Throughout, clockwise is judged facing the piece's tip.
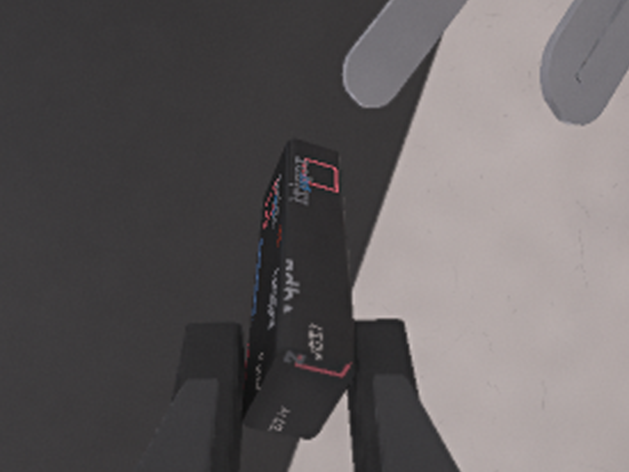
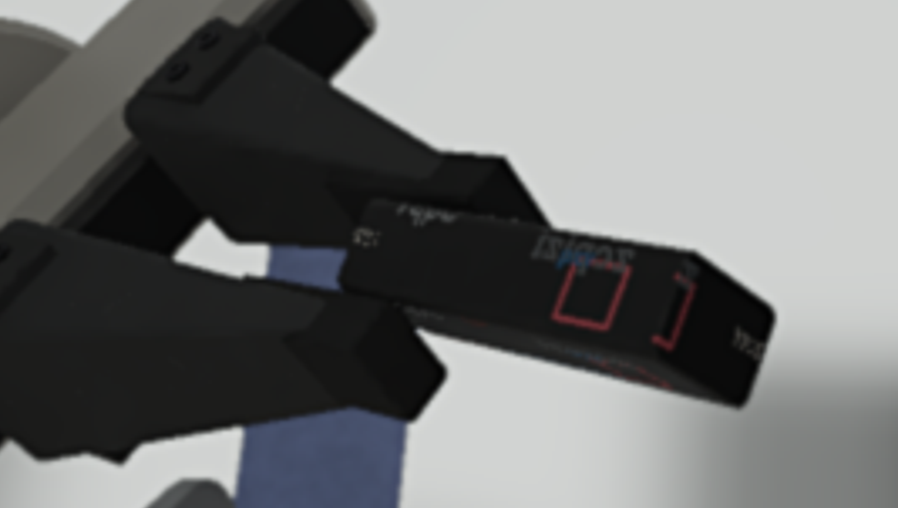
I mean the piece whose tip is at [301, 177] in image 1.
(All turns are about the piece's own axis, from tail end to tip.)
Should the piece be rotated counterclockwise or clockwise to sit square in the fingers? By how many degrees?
20° clockwise
